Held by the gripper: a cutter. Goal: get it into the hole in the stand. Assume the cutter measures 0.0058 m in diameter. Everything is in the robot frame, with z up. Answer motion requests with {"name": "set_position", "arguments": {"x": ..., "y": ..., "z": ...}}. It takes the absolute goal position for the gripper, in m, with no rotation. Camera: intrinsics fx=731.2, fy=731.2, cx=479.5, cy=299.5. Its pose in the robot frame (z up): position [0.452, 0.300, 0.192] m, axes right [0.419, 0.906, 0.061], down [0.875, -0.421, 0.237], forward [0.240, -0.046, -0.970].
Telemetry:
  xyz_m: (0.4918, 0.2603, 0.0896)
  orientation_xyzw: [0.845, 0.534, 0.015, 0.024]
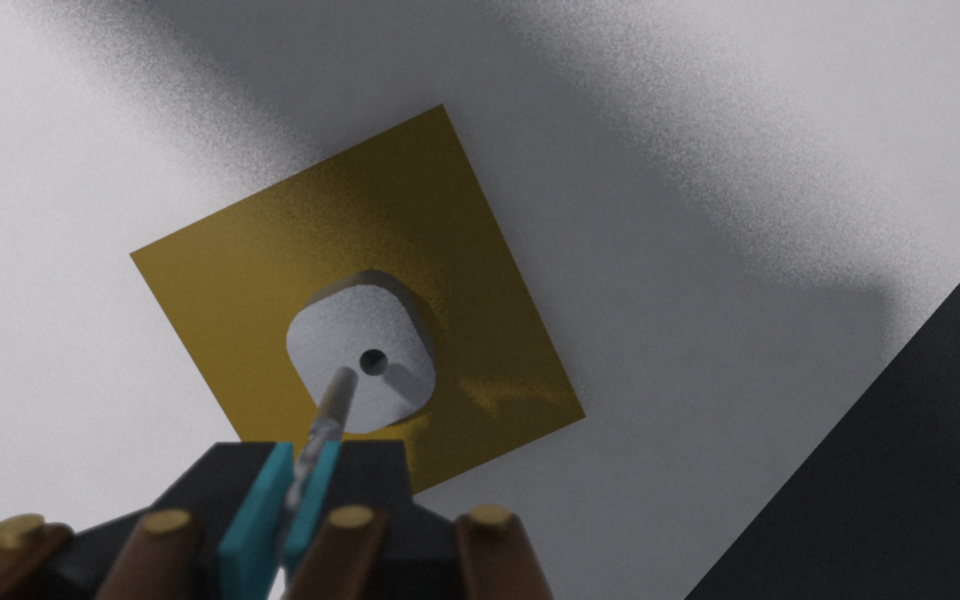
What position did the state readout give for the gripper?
(0.4918, 0.2603, 0.0896)

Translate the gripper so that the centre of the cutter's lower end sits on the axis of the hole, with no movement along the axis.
{"name": "set_position", "arguments": {"x": 0.4976, "y": 0.2620, "z": 0.0896}}
